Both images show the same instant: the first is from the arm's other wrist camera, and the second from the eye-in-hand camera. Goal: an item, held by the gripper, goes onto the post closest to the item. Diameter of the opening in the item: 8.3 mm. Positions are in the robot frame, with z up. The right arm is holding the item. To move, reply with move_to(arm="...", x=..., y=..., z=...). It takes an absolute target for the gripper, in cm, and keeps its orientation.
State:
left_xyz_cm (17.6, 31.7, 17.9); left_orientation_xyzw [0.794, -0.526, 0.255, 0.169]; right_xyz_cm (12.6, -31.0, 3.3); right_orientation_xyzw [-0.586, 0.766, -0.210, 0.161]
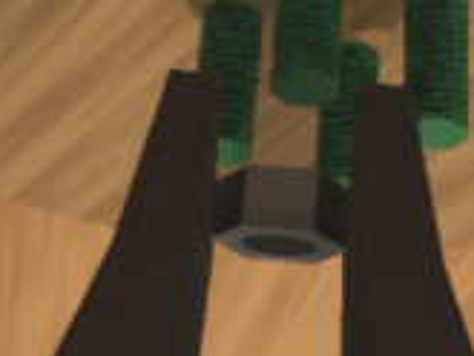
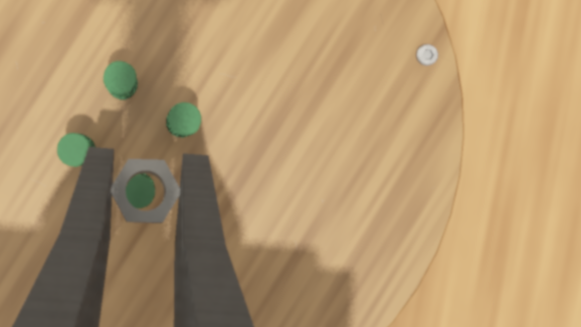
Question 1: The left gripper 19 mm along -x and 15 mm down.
move_to(arm="left", x=15.7, y=31.7, z=16.4)
